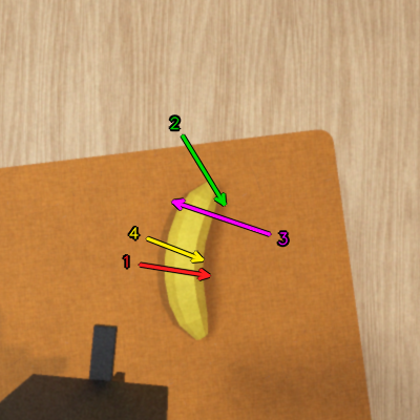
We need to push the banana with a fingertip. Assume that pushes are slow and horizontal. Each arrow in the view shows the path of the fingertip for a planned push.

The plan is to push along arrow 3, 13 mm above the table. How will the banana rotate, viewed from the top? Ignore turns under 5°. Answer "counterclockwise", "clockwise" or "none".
counterclockwise
